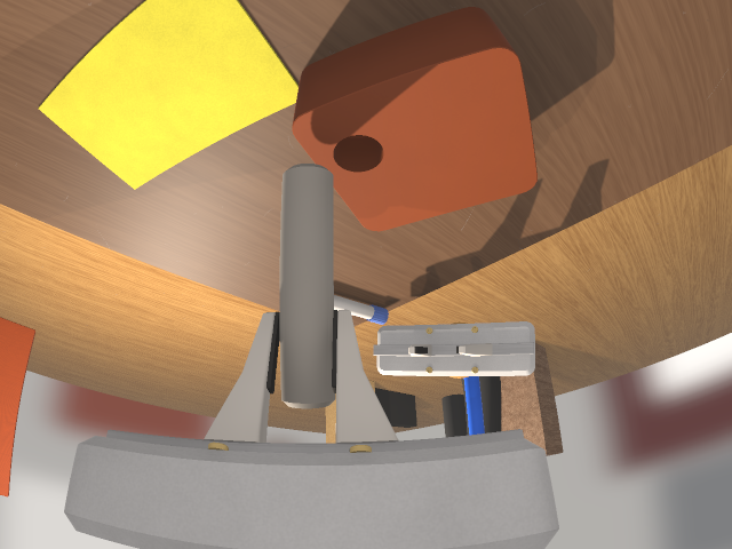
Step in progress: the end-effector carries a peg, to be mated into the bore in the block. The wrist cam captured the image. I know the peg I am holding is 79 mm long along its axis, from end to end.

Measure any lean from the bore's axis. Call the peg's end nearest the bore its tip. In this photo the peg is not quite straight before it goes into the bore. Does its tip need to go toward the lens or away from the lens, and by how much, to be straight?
Away from the lens, 22°
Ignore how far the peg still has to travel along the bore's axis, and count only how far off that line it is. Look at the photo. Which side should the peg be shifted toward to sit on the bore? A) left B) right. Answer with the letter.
B
